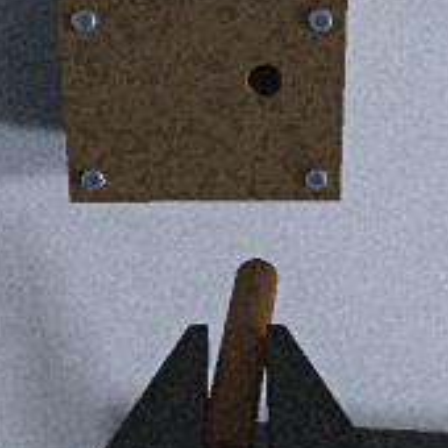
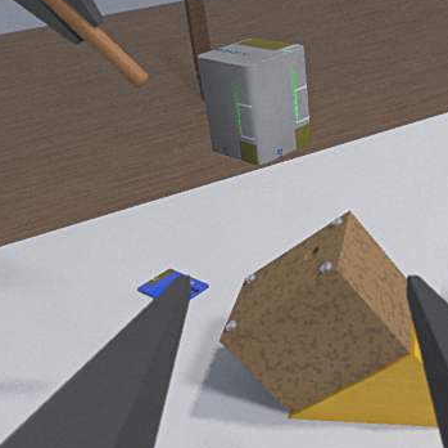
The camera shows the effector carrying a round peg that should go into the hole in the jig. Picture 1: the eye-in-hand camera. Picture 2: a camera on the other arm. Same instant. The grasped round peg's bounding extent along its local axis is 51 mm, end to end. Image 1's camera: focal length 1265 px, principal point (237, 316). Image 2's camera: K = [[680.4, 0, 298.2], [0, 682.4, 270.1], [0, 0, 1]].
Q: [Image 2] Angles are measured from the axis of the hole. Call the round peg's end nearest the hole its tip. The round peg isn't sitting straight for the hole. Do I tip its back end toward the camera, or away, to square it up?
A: Toward
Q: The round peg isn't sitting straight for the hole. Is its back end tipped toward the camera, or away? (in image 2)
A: Away
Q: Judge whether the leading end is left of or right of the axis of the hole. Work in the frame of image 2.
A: left
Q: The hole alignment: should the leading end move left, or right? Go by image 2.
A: right
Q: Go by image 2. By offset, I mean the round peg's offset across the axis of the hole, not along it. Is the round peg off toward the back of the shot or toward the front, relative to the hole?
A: Toward the front
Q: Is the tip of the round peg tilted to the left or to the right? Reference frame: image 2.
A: The tip is tilted to the right.
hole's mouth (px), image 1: (263, 80)
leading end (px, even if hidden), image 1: (257, 275)
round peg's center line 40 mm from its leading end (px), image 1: (231, 415)
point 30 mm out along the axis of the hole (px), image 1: (267, 123)
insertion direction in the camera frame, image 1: [0.00, -0.43, 0.90]
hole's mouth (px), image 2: (311, 253)
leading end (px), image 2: (143, 83)
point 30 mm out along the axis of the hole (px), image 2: (262, 197)
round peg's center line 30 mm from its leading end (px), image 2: (74, 17)
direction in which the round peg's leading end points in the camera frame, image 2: [0.70, 0.65, 0.29]
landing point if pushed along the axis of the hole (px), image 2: (304, 263)
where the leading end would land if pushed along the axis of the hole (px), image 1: (251, 104)
